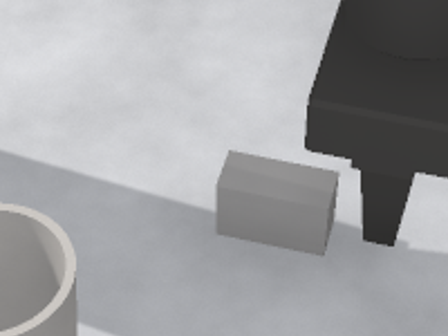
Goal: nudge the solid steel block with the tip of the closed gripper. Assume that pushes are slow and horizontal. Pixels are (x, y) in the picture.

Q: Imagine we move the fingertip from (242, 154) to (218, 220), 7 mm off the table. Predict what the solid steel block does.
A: It slides, and turns counterclockwise by about 50° (seen from above).
